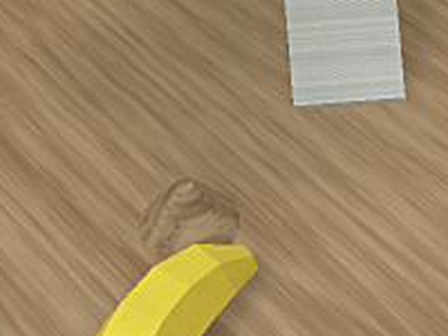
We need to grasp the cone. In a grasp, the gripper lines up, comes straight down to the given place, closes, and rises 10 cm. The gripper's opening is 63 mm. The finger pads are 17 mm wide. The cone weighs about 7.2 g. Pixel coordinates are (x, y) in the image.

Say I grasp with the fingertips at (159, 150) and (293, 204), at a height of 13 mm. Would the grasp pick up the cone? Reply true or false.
false
